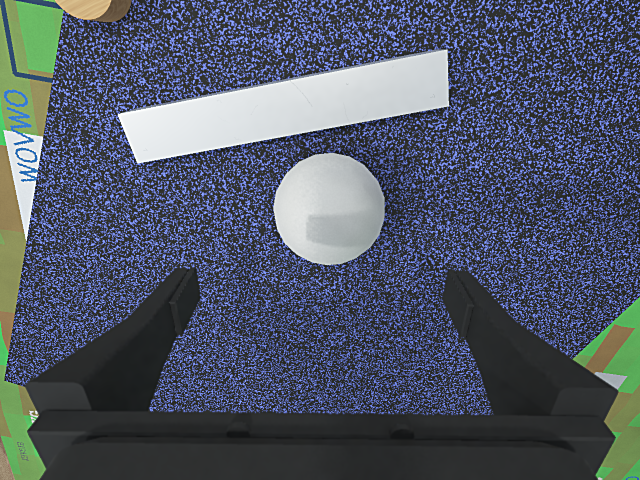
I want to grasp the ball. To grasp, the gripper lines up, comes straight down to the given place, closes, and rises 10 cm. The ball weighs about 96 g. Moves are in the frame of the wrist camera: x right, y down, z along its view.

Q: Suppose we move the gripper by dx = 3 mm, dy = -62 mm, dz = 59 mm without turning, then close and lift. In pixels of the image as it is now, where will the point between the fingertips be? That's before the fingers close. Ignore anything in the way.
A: (326, 158)

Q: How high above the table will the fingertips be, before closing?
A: 42 mm

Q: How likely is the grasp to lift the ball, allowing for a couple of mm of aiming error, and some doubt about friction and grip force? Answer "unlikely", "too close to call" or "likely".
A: unlikely

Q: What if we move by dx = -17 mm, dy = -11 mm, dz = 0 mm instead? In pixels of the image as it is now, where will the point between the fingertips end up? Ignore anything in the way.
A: (279, 255)

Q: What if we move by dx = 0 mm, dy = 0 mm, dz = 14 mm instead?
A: (321, 279)

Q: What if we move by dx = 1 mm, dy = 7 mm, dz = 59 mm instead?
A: (322, 283)

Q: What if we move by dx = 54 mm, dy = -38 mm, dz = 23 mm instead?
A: (439, 195)

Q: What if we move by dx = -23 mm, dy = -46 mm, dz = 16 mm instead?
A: (269, 173)

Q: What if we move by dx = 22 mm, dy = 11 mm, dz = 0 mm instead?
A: (377, 310)

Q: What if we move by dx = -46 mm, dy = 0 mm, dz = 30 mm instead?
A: (225, 276)

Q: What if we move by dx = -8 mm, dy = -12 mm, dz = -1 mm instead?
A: (301, 253)
